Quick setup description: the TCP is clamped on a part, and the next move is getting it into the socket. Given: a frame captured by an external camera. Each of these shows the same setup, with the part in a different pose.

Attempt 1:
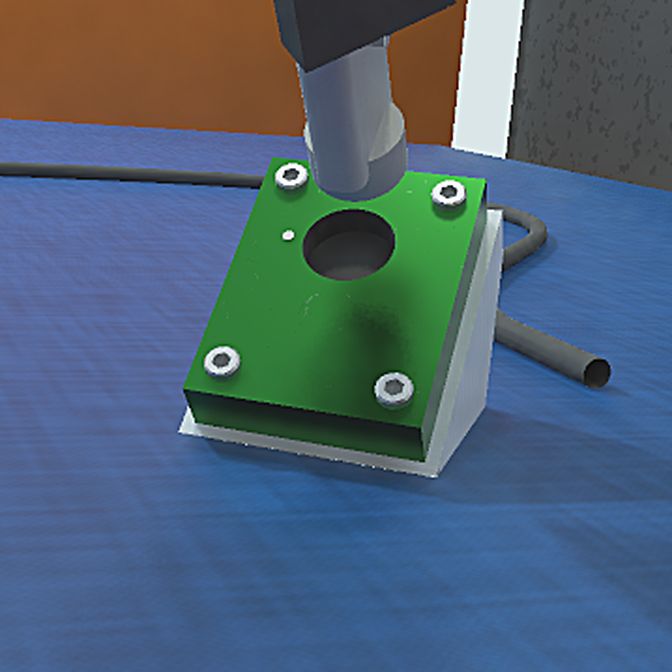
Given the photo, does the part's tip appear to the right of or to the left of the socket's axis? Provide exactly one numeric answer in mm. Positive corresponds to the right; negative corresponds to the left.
+3.8
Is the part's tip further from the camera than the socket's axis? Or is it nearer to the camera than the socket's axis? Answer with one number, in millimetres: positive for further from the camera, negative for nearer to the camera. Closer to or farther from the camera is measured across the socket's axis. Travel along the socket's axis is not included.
+1.2
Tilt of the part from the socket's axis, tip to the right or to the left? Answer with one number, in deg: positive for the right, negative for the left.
0
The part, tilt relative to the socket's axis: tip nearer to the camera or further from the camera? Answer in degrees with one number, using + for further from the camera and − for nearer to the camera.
0
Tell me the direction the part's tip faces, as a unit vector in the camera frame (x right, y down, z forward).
[0.16, 0.59, 0.79]

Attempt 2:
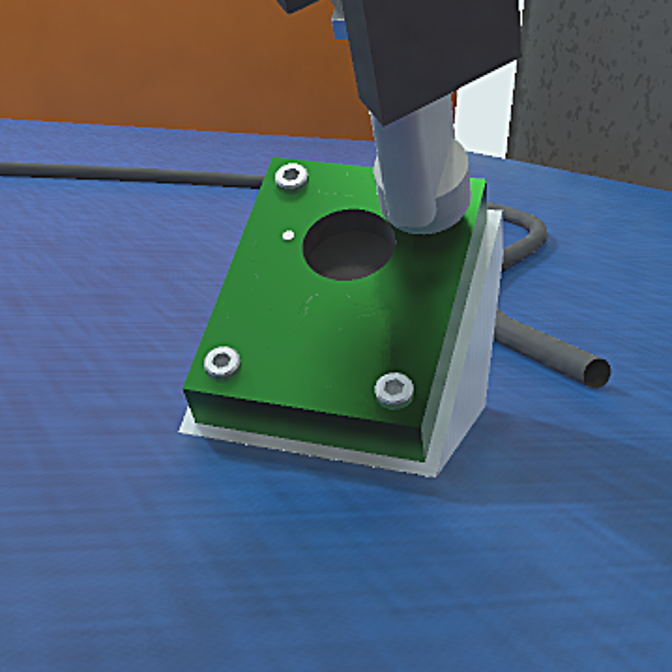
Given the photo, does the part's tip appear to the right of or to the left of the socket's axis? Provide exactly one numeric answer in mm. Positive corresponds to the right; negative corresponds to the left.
+14.3
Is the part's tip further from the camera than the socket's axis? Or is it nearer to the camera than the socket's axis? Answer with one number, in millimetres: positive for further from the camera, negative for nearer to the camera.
+4.9
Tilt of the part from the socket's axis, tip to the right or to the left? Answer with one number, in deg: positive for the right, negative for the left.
+2
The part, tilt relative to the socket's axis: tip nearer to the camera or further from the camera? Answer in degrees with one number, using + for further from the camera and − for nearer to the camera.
0
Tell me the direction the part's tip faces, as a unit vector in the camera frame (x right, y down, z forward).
[0.19, 0.58, 0.79]

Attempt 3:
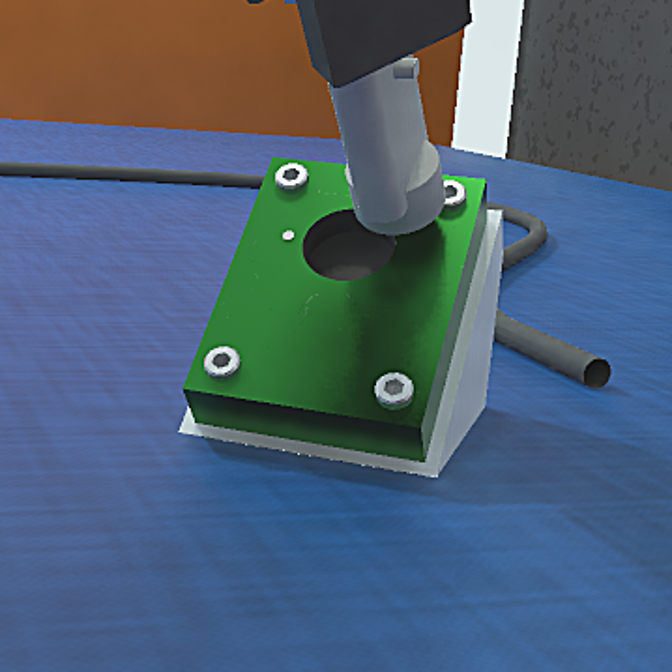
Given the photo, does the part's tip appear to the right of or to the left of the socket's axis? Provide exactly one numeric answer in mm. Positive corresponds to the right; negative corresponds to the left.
+9.9
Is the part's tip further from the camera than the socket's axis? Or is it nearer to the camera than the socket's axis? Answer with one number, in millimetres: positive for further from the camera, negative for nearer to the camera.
+4.0
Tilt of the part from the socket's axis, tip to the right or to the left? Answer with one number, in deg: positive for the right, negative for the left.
+4
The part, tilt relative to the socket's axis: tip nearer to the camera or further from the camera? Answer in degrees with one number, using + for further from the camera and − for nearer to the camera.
-8
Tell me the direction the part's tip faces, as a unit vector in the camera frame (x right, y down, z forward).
[0.23, 0.69, 0.69]

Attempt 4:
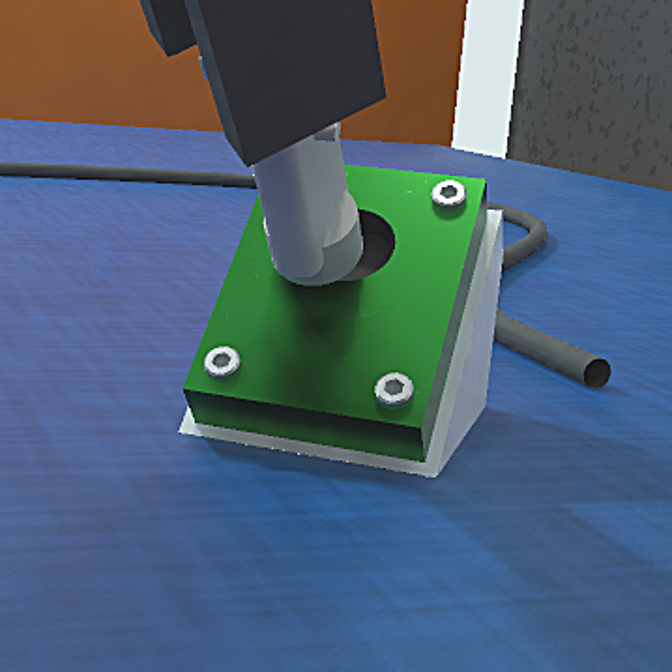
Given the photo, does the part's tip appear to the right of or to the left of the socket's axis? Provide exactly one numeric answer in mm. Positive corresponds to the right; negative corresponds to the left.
-5.6
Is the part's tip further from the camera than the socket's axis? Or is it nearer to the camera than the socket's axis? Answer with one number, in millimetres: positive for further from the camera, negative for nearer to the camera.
-2.2
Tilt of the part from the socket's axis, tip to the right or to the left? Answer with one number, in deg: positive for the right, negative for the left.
0
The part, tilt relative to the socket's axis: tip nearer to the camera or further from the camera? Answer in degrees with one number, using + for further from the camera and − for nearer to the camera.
-3
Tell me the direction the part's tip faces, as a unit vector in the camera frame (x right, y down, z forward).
[0.17, 0.64, 0.75]
